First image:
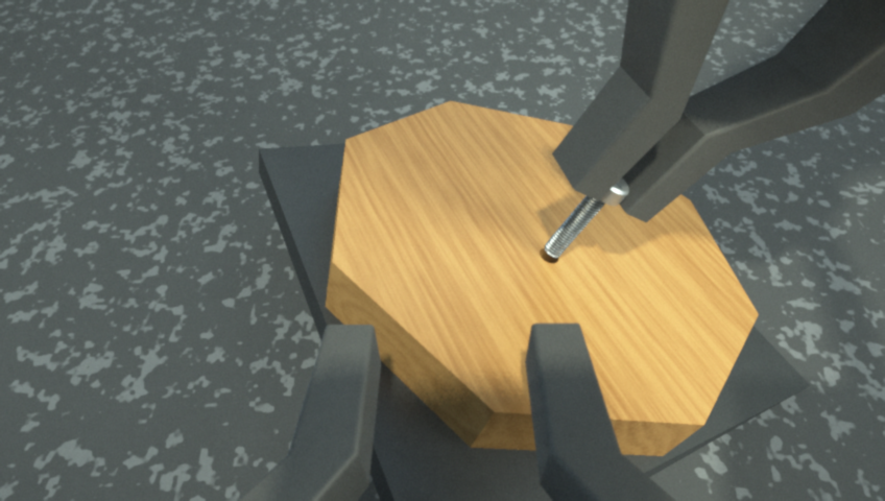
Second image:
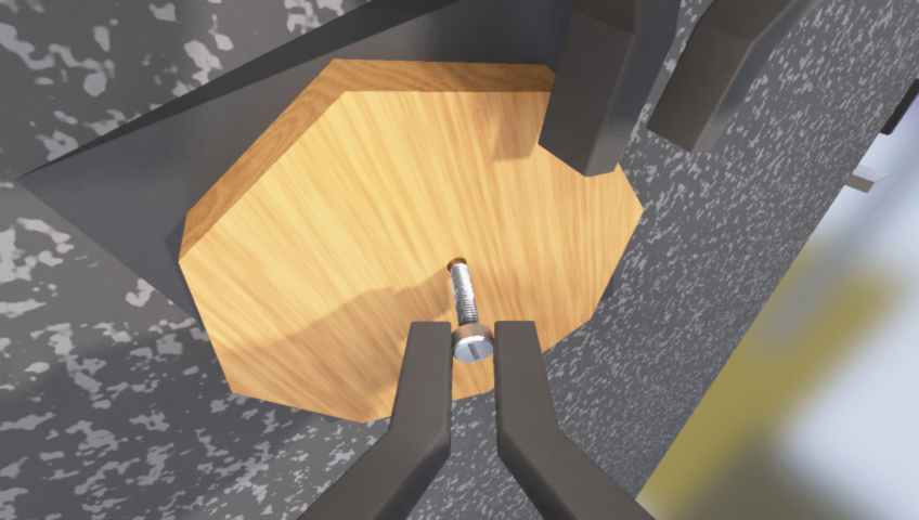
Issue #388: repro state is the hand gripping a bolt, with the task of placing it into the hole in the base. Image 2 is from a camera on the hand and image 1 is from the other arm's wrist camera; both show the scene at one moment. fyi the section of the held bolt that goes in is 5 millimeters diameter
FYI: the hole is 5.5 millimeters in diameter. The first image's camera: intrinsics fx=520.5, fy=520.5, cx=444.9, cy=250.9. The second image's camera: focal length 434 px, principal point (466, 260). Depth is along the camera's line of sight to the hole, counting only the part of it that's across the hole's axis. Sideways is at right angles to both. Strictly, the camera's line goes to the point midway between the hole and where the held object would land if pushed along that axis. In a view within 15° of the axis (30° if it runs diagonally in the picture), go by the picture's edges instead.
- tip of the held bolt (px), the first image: (551, 250)
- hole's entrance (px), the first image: (549, 255)
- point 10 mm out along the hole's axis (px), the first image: (564, 228)
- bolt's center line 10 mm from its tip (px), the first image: (574, 224)
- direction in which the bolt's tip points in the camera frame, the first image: [-0.44, 0.66, 0.61]
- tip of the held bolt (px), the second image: (459, 269)
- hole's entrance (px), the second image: (456, 265)
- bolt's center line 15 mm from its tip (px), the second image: (467, 314)
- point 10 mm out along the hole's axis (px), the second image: (469, 292)
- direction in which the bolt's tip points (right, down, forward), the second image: [-0.14, -0.69, 0.71]
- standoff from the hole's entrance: 1.9 mm
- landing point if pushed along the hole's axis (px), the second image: (457, 265)
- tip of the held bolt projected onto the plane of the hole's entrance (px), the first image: (549, 255)

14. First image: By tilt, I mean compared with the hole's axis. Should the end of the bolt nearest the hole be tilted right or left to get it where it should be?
right

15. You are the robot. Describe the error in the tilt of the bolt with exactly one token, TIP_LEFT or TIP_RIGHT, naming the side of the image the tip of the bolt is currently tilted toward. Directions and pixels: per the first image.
TIP_LEFT

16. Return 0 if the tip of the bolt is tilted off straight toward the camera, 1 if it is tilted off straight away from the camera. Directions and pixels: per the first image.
0

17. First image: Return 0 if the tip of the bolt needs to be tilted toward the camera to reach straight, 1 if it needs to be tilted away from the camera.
1
